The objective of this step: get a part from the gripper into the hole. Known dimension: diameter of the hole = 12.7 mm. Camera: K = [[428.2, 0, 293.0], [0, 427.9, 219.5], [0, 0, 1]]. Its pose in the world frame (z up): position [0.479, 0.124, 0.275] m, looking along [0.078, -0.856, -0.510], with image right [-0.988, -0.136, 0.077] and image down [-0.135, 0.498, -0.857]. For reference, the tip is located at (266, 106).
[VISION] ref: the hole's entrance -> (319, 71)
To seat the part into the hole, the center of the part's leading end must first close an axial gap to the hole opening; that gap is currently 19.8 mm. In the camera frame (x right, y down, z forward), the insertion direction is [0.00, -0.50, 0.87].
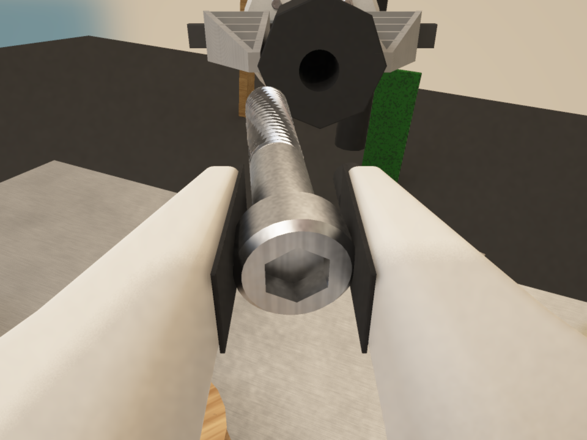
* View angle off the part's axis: 20°
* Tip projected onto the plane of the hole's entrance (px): (269, 89)

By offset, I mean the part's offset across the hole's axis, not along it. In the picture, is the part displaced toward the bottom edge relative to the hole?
Yes

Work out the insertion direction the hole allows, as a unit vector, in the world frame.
[0.13, -0.99, -0.02]

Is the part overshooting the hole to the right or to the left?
left

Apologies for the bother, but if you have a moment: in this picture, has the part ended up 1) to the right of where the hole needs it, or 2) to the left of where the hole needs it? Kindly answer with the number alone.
2

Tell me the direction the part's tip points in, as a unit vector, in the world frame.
[0.25, -0.97, 0.06]

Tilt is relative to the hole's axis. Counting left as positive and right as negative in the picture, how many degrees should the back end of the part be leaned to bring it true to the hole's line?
7°

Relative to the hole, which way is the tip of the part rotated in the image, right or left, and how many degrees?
Left, 7 degrees

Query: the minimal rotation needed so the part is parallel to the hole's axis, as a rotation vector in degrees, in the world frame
[4, 1, -7]

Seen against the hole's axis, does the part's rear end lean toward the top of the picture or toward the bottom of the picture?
Down

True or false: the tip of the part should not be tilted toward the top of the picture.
True
